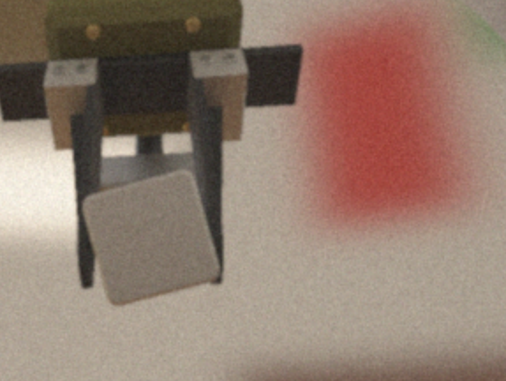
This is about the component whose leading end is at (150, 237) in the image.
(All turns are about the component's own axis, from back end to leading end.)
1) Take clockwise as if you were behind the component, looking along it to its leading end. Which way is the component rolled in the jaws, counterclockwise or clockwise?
clockwise

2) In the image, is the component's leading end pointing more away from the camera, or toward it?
toward

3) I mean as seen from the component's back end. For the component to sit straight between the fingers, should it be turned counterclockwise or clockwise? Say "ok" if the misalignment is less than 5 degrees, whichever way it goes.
counterclockwise

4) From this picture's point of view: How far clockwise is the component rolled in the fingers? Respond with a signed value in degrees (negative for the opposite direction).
-13
